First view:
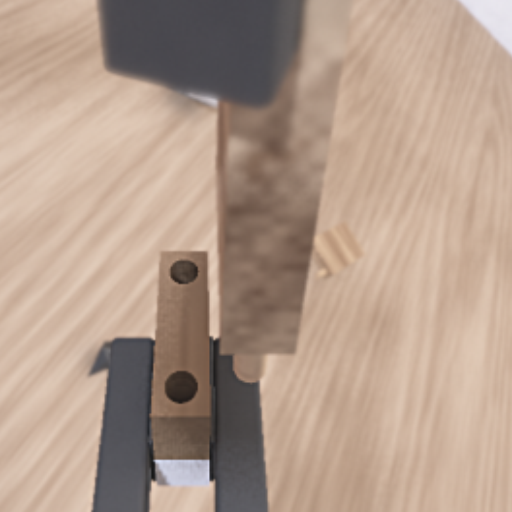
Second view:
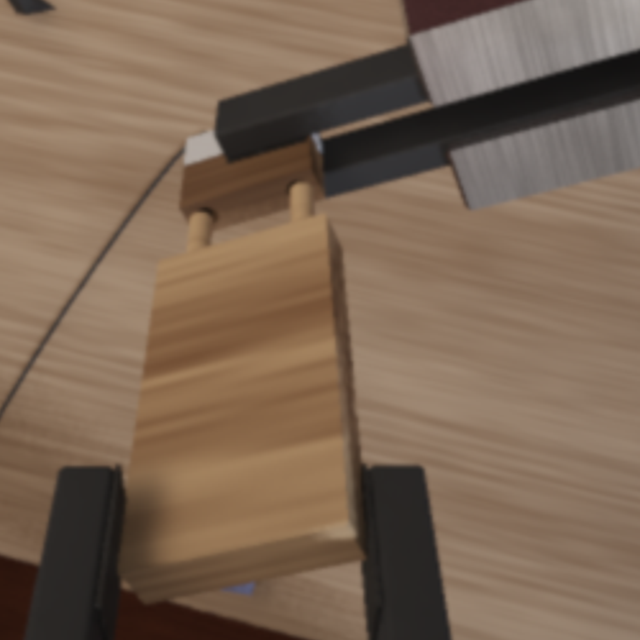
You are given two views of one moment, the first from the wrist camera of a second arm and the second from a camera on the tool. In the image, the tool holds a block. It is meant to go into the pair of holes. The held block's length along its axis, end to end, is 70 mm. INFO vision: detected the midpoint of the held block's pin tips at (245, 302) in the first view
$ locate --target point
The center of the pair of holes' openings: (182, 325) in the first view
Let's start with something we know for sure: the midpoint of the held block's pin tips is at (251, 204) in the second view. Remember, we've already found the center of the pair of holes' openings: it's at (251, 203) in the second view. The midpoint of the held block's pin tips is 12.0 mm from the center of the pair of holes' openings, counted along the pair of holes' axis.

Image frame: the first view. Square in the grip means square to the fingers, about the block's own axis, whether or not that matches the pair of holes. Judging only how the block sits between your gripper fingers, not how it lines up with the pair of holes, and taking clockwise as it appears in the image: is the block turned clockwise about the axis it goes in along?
No

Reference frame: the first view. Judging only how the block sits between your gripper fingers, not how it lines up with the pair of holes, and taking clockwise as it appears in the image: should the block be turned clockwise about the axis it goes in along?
Yes

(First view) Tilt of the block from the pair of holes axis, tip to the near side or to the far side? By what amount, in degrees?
near side, 0.2°

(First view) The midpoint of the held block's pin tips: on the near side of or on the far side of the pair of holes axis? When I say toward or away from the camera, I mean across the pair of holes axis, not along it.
near side

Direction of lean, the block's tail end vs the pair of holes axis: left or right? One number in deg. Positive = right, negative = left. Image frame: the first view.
+0.4

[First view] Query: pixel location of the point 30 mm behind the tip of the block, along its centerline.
(256, 159)

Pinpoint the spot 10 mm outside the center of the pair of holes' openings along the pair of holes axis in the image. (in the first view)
(181, 288)

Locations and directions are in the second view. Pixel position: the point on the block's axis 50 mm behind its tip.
(245, 432)

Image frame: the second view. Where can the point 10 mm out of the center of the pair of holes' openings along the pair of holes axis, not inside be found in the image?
(251, 237)

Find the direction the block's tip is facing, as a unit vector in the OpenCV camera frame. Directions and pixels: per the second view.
[0.00, -0.56, 0.83]

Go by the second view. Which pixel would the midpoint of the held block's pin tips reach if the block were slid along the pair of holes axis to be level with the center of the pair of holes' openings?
(251, 164)

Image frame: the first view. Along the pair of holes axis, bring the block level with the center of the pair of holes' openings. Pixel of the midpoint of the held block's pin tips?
(242, 347)
